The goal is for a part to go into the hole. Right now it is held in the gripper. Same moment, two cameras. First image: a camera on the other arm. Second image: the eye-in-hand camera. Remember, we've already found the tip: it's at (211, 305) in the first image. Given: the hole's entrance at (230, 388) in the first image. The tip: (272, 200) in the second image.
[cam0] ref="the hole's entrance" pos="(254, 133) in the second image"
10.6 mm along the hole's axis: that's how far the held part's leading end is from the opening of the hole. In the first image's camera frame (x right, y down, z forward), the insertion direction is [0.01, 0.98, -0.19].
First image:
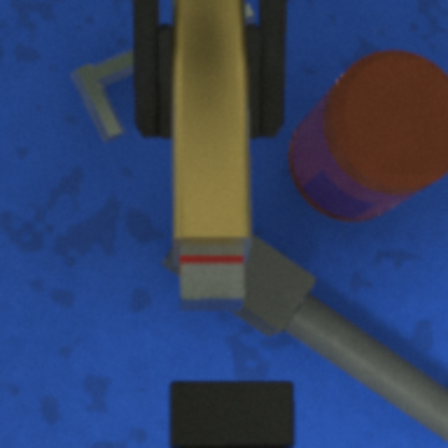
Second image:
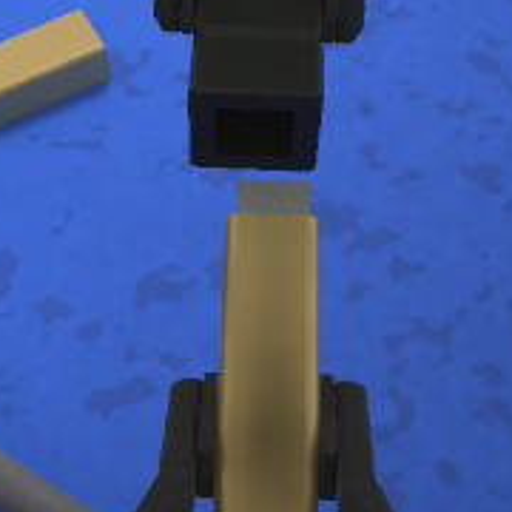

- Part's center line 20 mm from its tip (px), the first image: (209, 158)
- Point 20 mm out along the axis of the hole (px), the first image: (229, 238)
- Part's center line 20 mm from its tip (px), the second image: (269, 359)
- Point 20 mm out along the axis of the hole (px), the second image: (248, 280)
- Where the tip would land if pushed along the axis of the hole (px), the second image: (274, 124)
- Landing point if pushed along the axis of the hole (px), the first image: (212, 386)

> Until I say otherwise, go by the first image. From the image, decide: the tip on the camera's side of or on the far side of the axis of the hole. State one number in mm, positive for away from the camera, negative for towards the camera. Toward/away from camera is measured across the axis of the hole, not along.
-1.9

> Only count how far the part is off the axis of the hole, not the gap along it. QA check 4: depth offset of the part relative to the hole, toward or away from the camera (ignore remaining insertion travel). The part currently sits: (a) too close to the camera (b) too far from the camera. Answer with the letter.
a

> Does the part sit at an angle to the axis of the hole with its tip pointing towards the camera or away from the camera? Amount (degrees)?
0°

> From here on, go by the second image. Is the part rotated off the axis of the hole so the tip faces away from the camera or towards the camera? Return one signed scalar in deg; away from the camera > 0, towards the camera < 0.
0
